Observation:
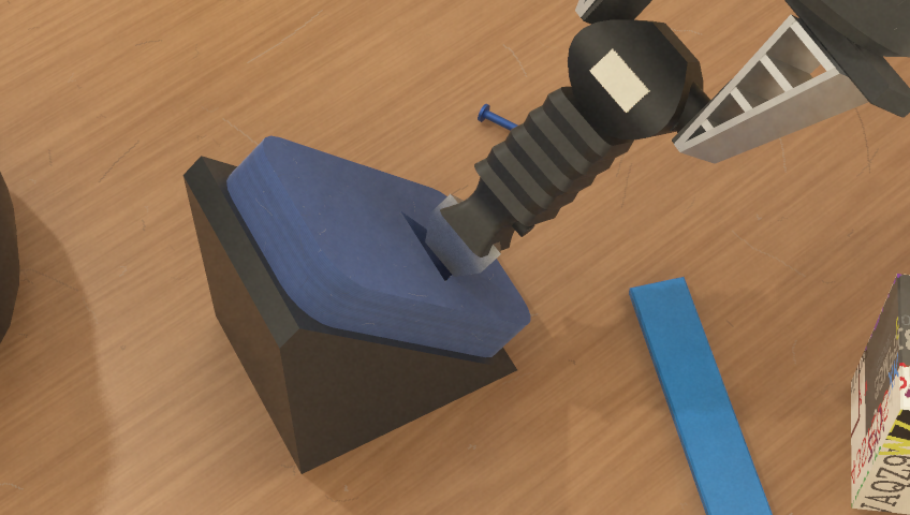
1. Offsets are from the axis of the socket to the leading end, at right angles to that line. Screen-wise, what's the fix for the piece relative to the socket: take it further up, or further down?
Take it further up on the screen.
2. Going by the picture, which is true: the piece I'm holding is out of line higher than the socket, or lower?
lower
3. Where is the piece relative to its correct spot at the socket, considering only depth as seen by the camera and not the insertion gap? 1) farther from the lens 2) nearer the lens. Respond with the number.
2
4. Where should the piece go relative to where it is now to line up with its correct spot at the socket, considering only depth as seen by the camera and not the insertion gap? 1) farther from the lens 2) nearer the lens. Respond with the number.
1
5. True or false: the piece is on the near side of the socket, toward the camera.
True
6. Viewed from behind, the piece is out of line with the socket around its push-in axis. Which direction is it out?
Counterclockwise
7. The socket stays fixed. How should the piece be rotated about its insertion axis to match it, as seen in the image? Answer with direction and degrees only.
clockwise 20.9 degrees
